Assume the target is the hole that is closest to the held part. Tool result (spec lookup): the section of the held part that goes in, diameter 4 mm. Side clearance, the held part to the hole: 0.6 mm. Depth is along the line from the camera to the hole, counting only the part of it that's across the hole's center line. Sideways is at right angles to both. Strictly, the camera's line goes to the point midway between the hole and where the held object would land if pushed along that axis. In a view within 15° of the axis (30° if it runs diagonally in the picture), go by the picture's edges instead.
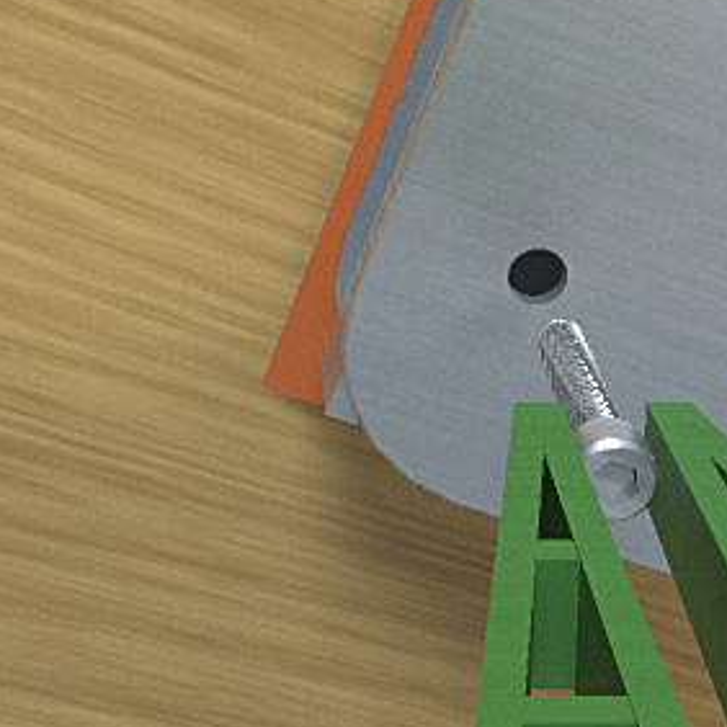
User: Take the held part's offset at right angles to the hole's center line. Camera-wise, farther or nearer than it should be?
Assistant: Farther
